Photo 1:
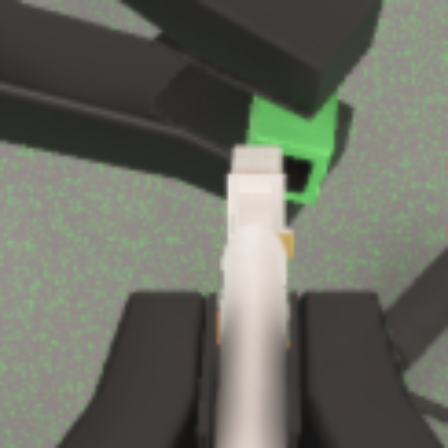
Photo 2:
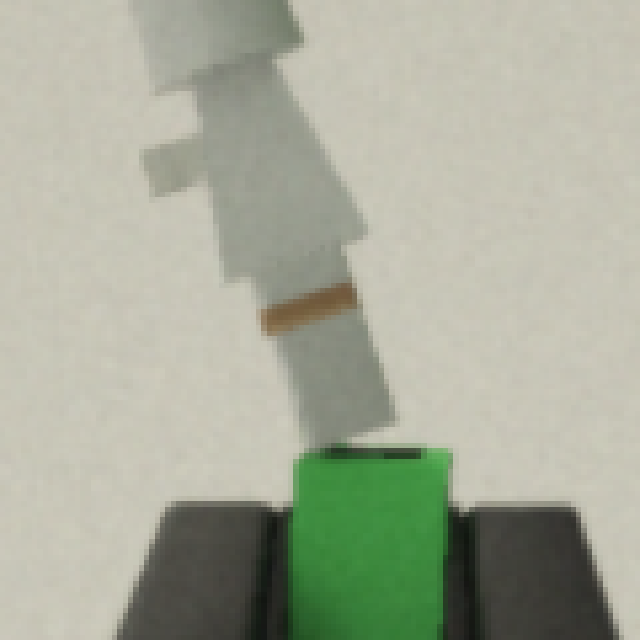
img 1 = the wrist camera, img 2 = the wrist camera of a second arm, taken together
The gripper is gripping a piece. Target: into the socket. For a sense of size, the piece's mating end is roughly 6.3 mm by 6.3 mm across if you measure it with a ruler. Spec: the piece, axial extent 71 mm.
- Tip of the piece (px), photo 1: (257, 166)
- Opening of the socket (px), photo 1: (285, 173)
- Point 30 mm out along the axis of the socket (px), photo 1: (263, 355)
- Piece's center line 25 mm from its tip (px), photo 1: (255, 263)
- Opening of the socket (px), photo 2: (375, 451)
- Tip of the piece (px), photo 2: (350, 437)
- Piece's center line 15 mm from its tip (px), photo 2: (279, 221)
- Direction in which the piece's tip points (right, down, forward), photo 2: [0.32, 0.94, 0.15]
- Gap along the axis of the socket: 1.4 mm
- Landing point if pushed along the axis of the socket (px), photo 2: (349, 457)
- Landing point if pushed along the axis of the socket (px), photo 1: (258, 159)
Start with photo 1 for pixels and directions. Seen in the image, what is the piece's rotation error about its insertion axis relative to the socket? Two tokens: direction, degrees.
anticlockwise 13
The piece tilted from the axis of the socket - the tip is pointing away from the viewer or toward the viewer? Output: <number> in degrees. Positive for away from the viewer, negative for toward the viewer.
20
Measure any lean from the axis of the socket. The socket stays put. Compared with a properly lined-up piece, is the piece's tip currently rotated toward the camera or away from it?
The tip is rotated 20° away from the camera.
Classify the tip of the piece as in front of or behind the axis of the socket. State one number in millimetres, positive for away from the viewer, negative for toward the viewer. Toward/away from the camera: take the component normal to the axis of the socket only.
-1.9
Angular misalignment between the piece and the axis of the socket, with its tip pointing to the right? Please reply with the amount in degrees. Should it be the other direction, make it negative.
-3
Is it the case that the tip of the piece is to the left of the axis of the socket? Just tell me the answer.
Yes
